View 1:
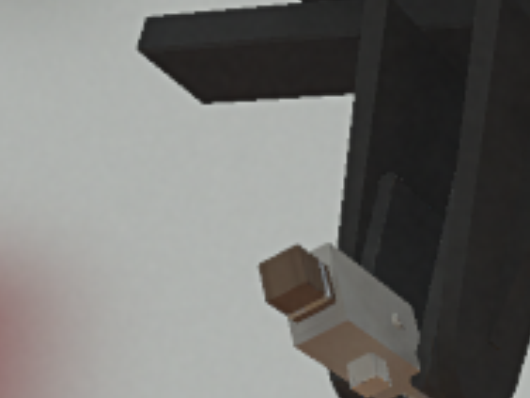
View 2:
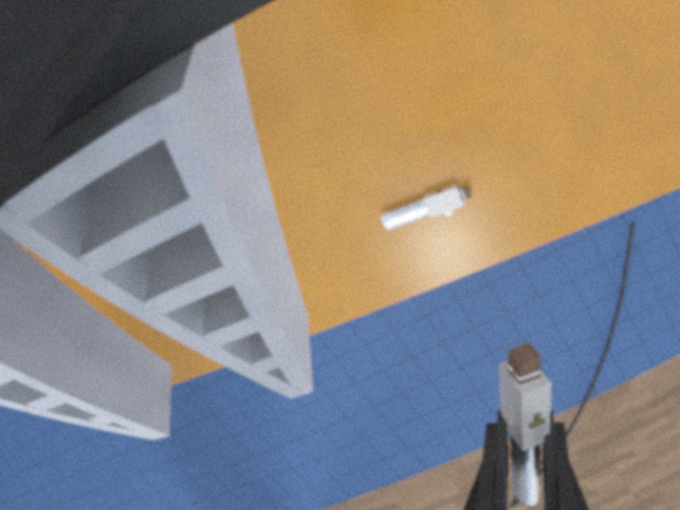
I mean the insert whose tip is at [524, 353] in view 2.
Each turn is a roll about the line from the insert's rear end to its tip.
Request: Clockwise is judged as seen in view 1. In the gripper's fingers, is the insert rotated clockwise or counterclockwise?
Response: Counterclockwise
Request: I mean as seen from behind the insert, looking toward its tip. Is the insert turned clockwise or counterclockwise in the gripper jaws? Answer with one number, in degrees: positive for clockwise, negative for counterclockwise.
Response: 28
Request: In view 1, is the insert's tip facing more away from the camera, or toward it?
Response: Toward
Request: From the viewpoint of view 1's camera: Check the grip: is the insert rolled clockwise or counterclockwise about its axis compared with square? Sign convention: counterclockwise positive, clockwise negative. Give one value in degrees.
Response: 28
